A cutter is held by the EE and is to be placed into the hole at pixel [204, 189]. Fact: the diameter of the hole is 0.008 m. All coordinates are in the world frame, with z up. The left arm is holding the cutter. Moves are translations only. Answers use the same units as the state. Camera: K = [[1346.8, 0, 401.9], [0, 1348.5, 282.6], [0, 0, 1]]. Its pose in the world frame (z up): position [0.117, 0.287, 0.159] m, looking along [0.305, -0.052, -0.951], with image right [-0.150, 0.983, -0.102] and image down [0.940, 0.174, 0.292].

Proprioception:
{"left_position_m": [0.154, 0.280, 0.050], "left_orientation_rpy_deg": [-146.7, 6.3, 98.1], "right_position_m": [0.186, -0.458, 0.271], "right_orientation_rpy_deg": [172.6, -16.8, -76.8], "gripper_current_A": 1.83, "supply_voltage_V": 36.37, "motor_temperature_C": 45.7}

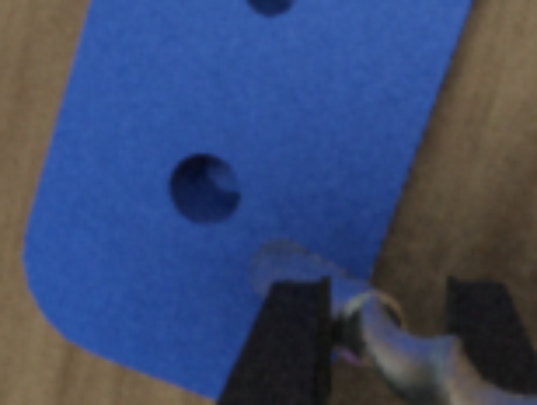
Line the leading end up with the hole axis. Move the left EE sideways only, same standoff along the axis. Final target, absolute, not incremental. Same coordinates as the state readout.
[0.149, 0.270, 0.050]
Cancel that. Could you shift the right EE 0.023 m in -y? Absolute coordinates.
[0.186, -0.481, 0.271]
